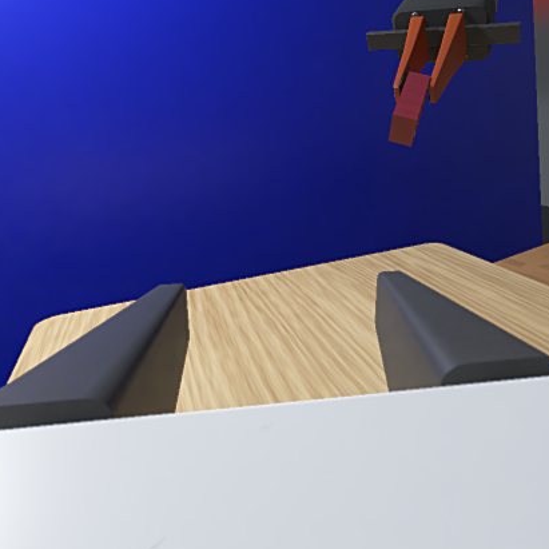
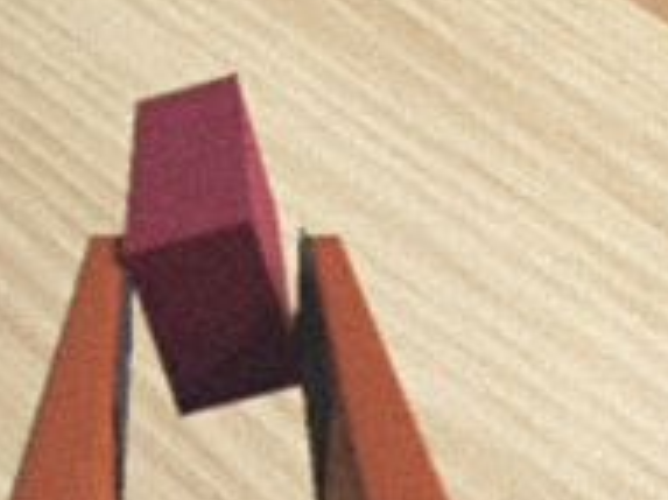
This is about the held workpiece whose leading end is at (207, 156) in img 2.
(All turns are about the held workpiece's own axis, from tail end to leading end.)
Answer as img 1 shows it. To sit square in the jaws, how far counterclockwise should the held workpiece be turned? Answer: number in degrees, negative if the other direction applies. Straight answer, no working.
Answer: 16.7
